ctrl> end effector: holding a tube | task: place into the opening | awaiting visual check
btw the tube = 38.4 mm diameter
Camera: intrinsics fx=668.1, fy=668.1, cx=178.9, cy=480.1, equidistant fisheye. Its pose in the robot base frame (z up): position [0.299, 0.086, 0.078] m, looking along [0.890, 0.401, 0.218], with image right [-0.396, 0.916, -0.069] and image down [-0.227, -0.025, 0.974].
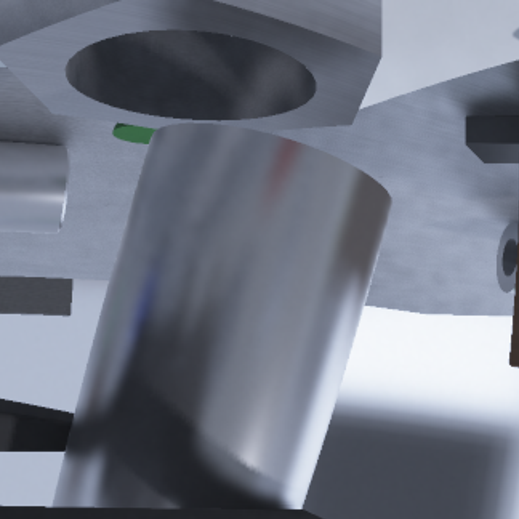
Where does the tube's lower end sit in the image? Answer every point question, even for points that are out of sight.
(271, 172)
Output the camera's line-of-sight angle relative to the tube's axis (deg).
75.2
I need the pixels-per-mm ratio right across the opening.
6.5
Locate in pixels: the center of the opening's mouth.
(190, 82)
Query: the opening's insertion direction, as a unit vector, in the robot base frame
[0.00, 0.00, -1.00]
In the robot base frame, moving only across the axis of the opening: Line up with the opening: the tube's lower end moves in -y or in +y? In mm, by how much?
12.8 mm -y
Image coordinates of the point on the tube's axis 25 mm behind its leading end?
(227, 323)
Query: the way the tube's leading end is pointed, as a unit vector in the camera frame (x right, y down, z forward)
[0.27, -0.94, -0.22]
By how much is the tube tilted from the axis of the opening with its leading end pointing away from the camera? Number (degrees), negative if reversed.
0.0
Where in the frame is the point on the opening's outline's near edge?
(184, 30)
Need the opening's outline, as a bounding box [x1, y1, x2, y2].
[66, 30, 316, 120]
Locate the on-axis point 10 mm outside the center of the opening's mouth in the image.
(186, 140)
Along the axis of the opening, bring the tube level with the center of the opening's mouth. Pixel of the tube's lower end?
(275, 92)
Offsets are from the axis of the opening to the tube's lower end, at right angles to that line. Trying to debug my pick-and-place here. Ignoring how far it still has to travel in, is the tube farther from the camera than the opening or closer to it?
Farther
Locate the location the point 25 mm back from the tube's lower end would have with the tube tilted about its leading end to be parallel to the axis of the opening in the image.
(260, 329)
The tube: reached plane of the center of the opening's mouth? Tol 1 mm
no
